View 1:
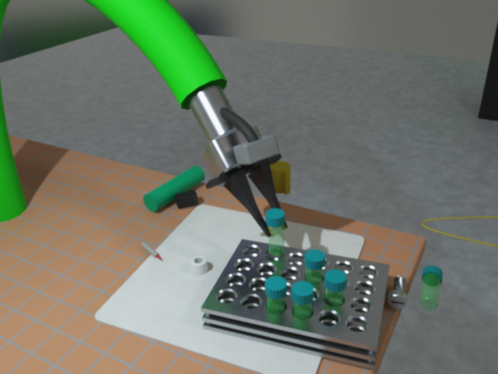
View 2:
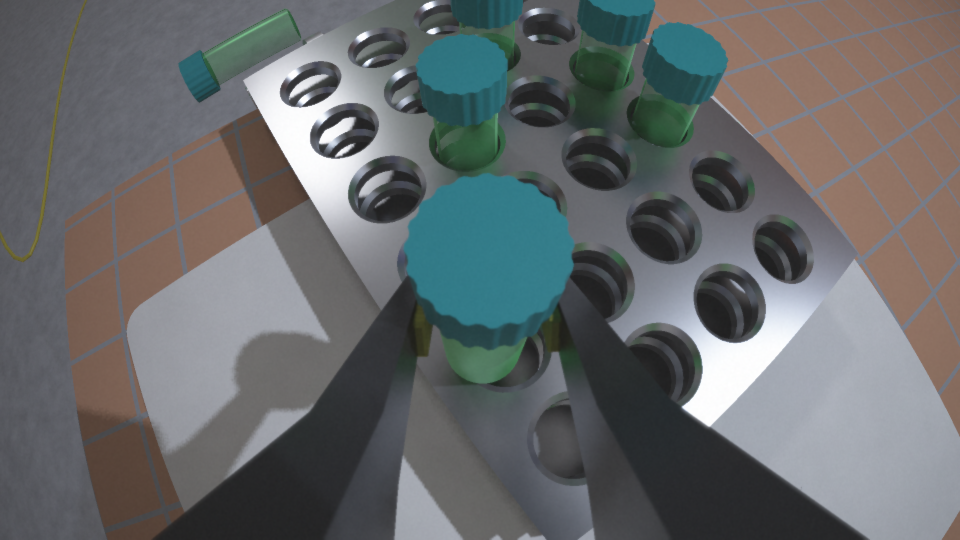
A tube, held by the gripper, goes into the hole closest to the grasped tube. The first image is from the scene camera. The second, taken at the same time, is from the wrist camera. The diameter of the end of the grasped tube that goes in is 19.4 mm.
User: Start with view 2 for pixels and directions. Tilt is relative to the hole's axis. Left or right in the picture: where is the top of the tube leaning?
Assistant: Right

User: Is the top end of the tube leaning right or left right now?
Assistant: Right

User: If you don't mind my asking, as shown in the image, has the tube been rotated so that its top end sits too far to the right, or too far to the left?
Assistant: Its top end sits 2° too far to the right.

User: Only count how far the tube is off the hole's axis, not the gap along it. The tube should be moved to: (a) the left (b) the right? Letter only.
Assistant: b

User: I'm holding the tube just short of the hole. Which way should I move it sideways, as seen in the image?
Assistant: Right.

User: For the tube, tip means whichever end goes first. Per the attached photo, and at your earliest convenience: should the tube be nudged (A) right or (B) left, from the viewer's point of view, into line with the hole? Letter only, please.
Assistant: A
